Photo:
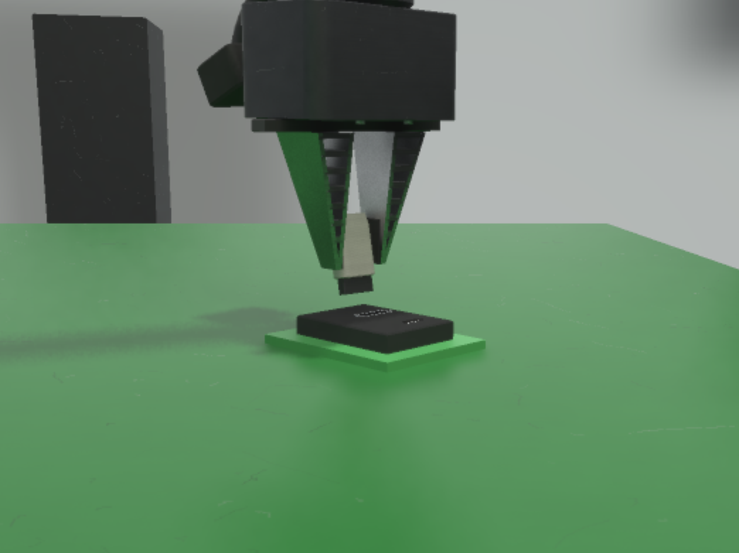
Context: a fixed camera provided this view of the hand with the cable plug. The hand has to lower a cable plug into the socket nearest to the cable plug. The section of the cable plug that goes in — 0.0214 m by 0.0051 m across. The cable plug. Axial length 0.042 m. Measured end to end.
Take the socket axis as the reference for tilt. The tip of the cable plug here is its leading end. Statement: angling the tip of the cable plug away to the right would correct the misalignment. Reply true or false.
false
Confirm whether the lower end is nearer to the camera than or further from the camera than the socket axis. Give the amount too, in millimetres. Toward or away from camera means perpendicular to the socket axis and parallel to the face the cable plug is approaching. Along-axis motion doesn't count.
Can't tell exactly from this view: somewhere between 13.0 mm nearer and 4.0 mm further. I'd look again from closer, or from another side.
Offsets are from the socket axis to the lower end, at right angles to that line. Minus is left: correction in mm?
8.9 mm
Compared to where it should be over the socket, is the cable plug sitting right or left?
left
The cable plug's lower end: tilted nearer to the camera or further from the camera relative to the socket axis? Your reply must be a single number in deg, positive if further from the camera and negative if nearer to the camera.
-9
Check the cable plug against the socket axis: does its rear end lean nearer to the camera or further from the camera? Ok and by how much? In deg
9° further
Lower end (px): (356, 293)
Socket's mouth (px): (373, 313)
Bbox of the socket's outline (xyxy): [355, 309, 391, 316]
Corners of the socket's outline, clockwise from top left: (355, 315), (384, 309), (391, 311), (362, 316)
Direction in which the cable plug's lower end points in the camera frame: [0.12, 0.99, 0.10]
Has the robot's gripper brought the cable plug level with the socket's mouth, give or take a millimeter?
No
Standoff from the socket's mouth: 11.0 mm
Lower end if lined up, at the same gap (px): (373, 292)
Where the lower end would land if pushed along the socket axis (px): (356, 313)
